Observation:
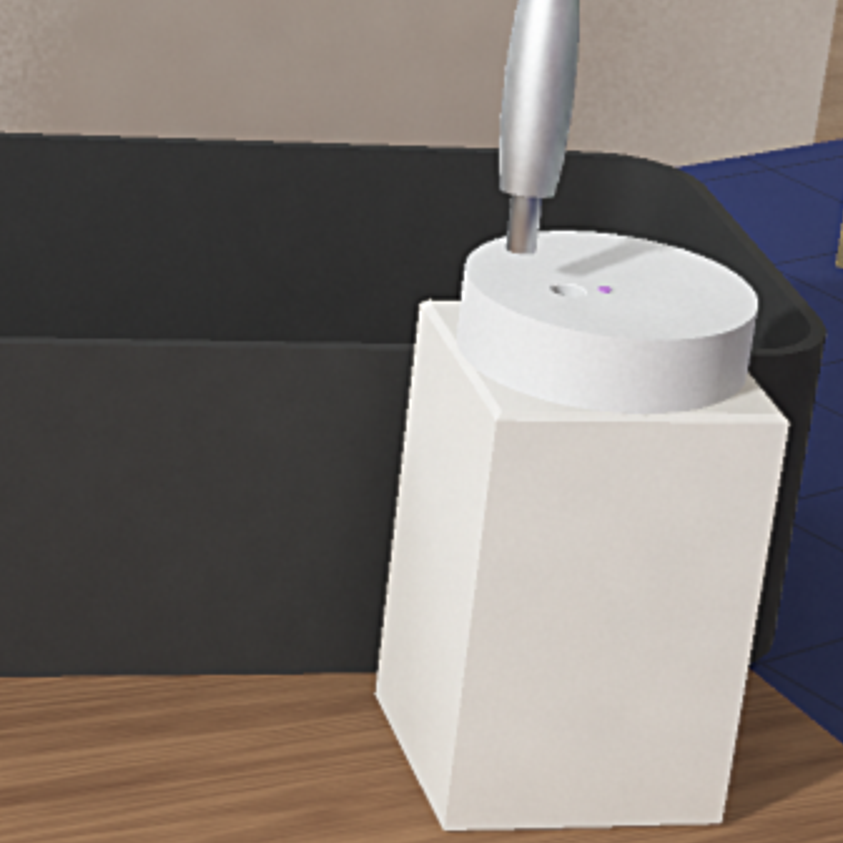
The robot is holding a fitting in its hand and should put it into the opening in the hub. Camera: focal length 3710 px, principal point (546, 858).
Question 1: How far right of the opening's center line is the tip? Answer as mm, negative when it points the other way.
-7.4
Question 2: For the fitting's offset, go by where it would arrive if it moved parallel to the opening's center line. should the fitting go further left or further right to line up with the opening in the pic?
further right
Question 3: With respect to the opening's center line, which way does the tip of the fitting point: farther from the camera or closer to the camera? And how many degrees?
closer, 8 degrees
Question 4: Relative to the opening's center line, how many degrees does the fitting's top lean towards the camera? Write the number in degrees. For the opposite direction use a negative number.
-8
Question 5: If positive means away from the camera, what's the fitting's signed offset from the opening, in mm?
-2.8 mm
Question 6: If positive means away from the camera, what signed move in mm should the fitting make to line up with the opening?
+2.8 mm
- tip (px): (520, 251)
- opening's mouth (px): (568, 289)
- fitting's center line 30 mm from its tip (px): (545, 39)
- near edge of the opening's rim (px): (567, 295)
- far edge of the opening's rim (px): (568, 283)
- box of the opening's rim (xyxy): [551, 283, 585, 296]
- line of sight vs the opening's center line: 70 degrees
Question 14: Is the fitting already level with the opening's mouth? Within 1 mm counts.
no
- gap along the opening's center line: 5.8 mm
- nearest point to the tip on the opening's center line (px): (573, 251)
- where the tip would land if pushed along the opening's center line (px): (515, 289)
